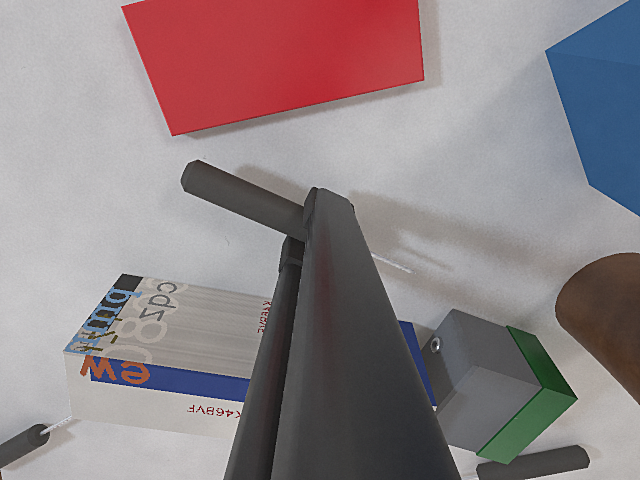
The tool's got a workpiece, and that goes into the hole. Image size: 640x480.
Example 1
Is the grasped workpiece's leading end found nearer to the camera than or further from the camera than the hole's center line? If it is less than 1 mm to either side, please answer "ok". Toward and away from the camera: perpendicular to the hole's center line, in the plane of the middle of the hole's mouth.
Nearer
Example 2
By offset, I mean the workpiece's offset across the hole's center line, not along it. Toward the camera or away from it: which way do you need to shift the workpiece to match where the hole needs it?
Away
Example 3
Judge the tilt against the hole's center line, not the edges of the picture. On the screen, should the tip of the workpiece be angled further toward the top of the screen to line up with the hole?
Yes
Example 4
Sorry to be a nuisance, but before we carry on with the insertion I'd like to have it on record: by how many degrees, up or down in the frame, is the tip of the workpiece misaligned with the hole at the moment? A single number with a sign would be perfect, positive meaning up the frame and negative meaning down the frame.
-3°
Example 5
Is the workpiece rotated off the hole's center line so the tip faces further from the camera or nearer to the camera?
Further
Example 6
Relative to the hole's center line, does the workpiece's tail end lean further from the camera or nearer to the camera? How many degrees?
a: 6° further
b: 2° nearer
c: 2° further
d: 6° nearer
b
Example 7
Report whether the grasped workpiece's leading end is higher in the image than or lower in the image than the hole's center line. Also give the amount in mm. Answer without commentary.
Higher, 22.2 mm
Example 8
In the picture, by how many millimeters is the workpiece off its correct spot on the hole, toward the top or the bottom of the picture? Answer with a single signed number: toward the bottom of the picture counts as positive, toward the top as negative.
-22.2 mm
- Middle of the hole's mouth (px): (434, 344)
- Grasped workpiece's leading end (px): (416, 273)
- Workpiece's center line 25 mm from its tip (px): (351, 245)
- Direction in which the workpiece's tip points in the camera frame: [0.90, 0.39, 0.22]
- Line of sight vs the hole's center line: 60°
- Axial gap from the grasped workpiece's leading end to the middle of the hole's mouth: 24.9 mm
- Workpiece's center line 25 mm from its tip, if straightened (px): (349, 248)
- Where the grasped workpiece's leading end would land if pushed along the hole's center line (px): (478, 296)
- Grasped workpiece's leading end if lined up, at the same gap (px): (377, 325)
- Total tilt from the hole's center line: 3°
